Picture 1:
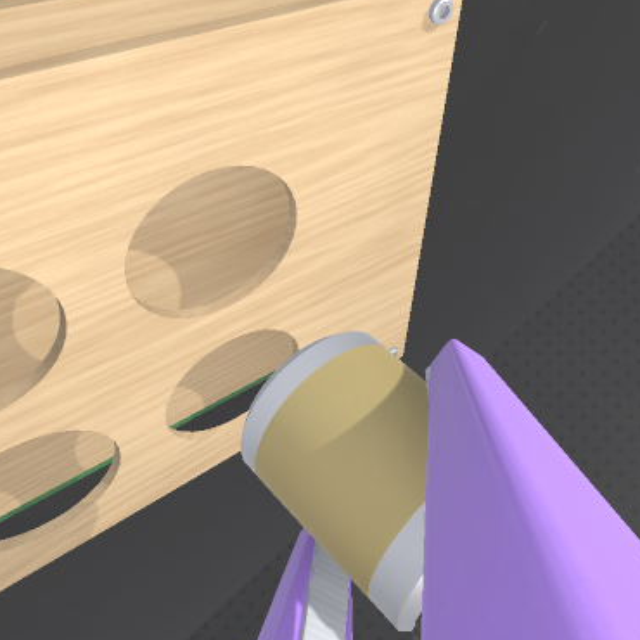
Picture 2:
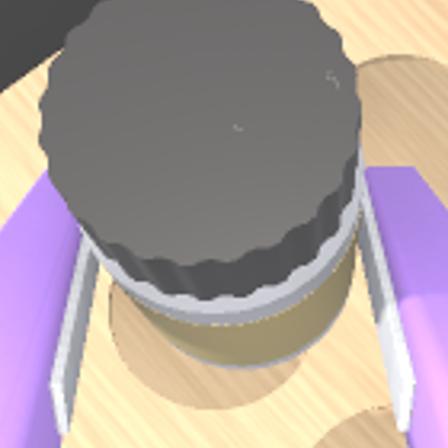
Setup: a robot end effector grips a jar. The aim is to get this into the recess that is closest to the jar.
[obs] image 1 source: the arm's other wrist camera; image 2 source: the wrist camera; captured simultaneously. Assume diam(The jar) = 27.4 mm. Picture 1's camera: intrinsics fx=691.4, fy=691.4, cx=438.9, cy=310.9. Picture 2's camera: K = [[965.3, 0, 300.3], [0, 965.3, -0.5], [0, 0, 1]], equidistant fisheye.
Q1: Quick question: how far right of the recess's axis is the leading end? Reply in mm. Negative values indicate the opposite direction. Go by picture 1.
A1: -5
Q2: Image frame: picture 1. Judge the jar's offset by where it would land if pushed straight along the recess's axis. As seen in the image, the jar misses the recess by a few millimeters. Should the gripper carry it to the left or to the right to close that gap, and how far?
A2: To the right, 5 mm
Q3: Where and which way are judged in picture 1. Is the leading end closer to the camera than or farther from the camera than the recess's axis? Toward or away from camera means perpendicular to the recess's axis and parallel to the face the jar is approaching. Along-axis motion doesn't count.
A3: farther
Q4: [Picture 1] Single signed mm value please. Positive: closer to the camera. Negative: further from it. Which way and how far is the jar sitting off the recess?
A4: -1
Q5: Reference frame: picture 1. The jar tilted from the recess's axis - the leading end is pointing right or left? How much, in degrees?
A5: 5.4° left
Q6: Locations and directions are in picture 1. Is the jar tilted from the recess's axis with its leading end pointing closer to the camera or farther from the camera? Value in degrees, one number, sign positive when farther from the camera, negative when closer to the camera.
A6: +0.9
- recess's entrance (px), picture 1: (217, 246)
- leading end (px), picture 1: (306, 394)
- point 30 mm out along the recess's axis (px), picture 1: (312, 355)
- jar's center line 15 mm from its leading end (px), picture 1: (370, 455)
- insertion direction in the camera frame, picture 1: [-0.65, -0.63, 0.43]
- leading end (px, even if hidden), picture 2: (244, 265)
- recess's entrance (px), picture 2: (212, 307)
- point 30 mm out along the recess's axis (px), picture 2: (208, 264)
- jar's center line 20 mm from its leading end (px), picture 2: (230, 218)
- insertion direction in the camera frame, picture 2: [-0.07, 0.48, 0.87]
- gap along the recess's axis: 34 mm
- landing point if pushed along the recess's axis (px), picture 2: (241, 313)
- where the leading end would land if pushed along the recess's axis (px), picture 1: (199, 265)
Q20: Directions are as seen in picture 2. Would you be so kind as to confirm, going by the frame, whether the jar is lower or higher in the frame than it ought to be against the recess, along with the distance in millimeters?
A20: Lower, 1 mm
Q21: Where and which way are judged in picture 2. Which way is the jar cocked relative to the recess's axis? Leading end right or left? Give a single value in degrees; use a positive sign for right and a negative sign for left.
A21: +5.2
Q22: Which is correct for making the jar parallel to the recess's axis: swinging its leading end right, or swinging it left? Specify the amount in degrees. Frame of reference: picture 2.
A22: 5.2° left
